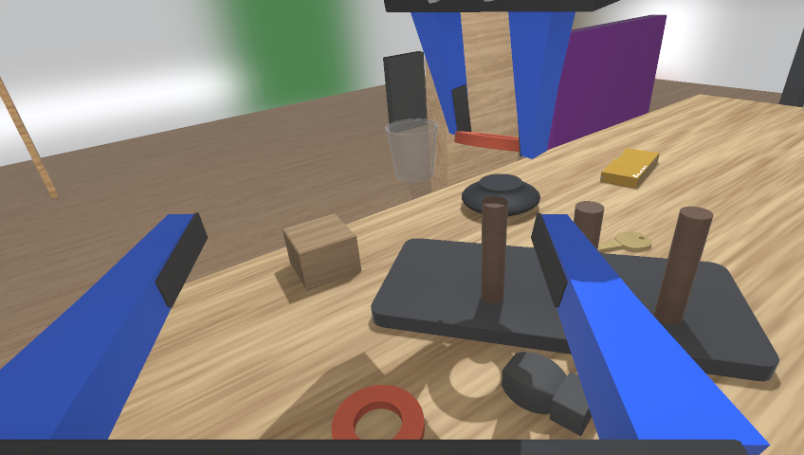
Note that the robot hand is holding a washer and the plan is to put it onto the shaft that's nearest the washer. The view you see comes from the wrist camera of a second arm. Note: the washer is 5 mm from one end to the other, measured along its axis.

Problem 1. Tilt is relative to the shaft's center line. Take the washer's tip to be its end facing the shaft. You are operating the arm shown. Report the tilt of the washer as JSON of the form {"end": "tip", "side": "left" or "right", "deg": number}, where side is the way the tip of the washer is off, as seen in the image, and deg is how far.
{"end": "tip", "side": "left", "deg": 8}
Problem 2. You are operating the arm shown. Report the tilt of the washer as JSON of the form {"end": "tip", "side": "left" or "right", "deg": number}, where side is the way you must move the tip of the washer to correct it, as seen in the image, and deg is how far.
{"end": "tip", "side": "right", "deg": 8}
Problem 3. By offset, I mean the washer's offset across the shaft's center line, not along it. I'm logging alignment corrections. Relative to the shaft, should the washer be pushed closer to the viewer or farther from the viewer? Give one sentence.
It should be pushed closer to the viewer.
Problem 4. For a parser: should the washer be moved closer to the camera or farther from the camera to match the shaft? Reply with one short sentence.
It should be moved closer to the camera.
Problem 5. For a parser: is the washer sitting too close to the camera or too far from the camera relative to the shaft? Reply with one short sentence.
It is too far from the camera.
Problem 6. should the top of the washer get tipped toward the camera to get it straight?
yes
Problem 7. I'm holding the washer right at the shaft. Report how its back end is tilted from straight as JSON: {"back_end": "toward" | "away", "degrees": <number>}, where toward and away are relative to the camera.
{"back_end": "away", "degrees": 16}
